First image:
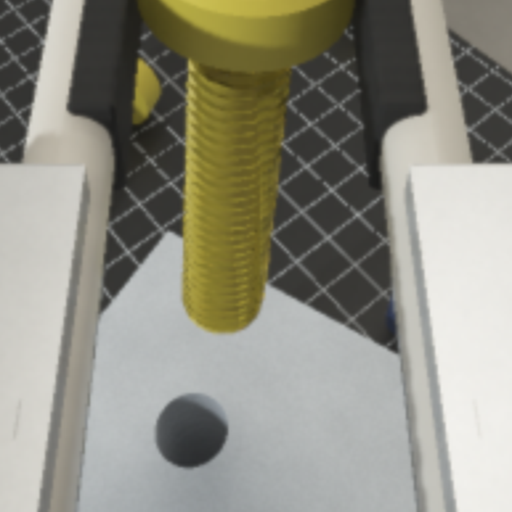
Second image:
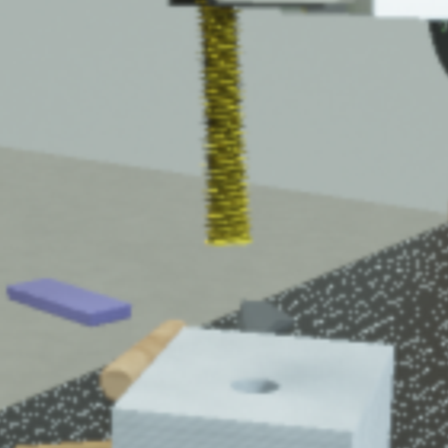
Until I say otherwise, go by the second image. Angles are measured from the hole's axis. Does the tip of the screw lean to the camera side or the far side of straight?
It leans to the camera side, by 8.3°.

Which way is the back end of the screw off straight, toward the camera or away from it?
Away from the camera, by 8.3°.

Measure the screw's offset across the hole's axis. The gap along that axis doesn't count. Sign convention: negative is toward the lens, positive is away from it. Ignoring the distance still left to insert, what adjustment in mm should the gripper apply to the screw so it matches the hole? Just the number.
-9

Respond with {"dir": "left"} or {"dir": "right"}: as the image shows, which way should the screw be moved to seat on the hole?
{"dir": "right"}

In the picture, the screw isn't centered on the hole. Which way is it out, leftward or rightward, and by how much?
Leftward, 10 mm

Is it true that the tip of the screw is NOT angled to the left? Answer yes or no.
yes

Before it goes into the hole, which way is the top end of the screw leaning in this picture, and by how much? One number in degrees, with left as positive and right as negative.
4.3°
